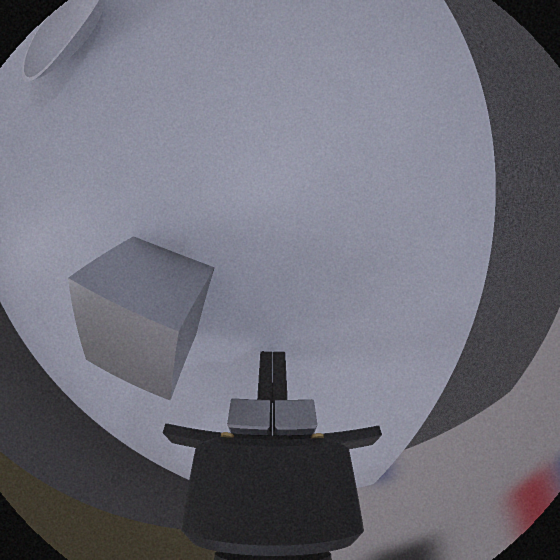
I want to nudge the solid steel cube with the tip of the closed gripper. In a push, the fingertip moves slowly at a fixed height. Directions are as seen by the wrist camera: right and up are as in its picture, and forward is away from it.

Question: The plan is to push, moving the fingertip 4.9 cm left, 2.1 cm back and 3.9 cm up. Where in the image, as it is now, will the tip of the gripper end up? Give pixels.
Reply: (176, 295)

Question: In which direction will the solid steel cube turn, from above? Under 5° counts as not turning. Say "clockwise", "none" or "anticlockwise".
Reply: anticlockwise

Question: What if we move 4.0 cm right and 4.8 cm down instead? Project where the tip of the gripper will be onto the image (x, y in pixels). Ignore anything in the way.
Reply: (332, 419)

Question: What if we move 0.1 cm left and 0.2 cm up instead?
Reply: (271, 355)

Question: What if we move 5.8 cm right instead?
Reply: (365, 354)

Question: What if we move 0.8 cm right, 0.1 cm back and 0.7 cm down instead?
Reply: (285, 369)

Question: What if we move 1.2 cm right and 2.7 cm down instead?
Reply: (292, 396)
